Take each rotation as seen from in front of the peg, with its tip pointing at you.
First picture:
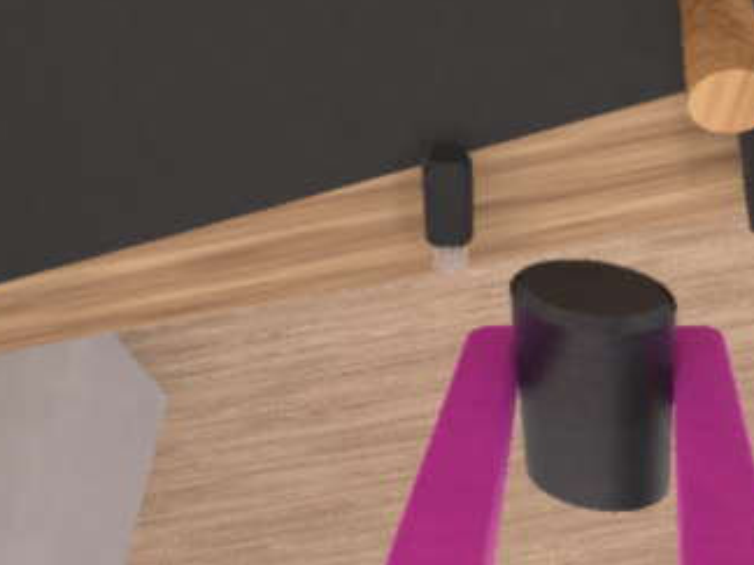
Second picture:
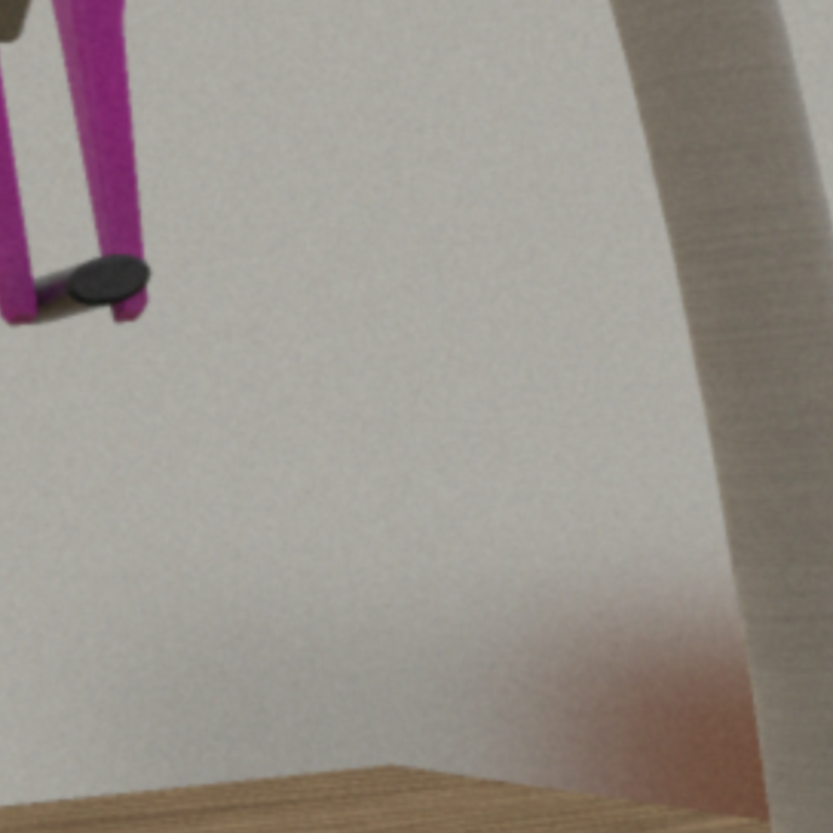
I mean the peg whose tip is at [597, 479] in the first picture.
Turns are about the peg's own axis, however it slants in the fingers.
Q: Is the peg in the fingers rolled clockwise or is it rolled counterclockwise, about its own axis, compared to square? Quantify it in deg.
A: Counterclockwise, 12°
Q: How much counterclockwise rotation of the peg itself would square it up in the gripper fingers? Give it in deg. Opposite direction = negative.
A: -12
